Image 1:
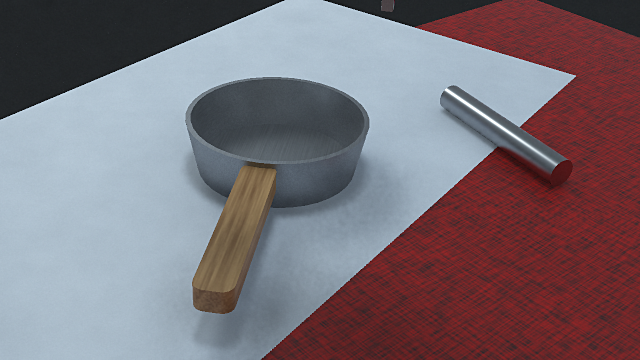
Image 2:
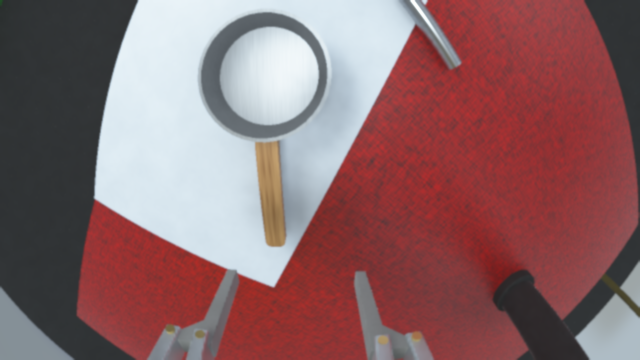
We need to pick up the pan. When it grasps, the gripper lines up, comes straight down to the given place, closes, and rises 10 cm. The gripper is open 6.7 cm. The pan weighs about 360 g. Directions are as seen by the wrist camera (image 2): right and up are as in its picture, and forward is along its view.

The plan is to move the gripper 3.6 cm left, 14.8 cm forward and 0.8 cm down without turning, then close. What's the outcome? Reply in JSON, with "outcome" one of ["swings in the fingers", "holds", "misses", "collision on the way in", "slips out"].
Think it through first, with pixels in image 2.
Open fingertips: [246, 236] and [305, 237]
Their height above the table: 2.7 cm
Way in: clear.
The fingers overlap it by 0.7 cm from their tips.
Width at the pads: 2.1 cm
Once gripped, the pads press on it head-on.
Weight: about 360 g
Center of mass: [266, 86], 16.1 cm horizontally from the middle of where it's gripped
That's more twist than the pads can resist.
Answer: {"outcome": "swings in the fingers"}

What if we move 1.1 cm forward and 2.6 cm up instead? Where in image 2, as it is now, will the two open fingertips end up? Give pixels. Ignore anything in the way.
[240, 228] and [353, 229]

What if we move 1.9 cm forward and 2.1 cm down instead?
[248, 294] and [350, 296]

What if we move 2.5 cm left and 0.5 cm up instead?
[198, 264] and [310, 270]
